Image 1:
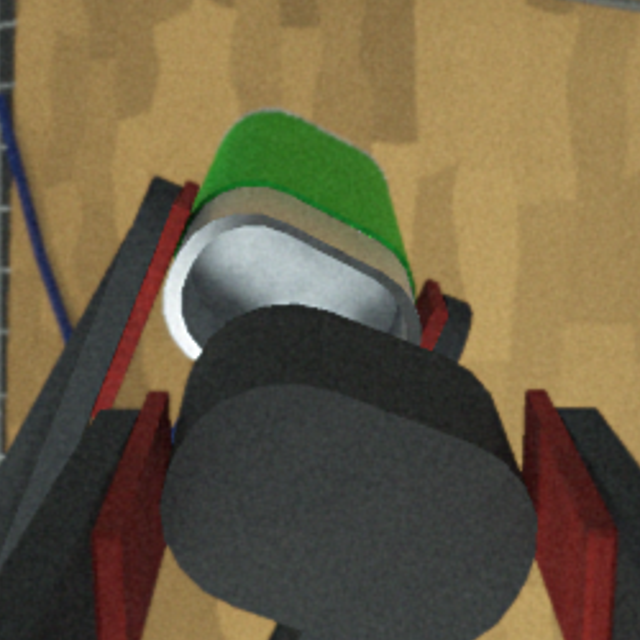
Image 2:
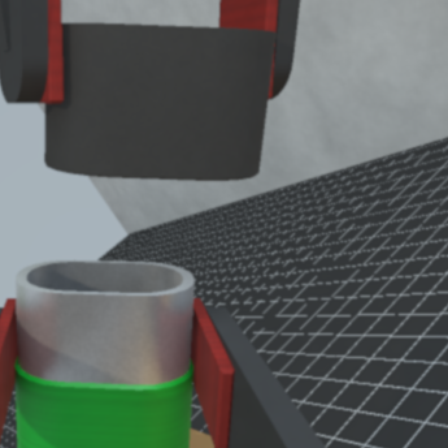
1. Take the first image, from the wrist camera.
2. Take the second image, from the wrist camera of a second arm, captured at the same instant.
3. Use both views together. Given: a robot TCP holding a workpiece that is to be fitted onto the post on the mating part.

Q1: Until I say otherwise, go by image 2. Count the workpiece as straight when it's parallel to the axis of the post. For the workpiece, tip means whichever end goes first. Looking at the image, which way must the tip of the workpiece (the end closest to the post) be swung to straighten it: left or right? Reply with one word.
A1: right

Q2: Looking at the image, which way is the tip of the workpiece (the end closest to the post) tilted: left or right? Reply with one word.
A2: left

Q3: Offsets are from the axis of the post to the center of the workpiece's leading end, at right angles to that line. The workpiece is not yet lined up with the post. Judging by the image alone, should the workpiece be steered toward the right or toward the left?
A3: Toward the left

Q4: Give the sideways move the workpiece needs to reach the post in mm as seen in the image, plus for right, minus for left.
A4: -8.1 mm

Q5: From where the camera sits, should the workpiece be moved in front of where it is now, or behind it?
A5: behind

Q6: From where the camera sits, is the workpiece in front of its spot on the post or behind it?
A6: in front

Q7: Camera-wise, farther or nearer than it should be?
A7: Nearer

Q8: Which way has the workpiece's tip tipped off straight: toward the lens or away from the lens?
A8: Away from the lens, by 2.1°.
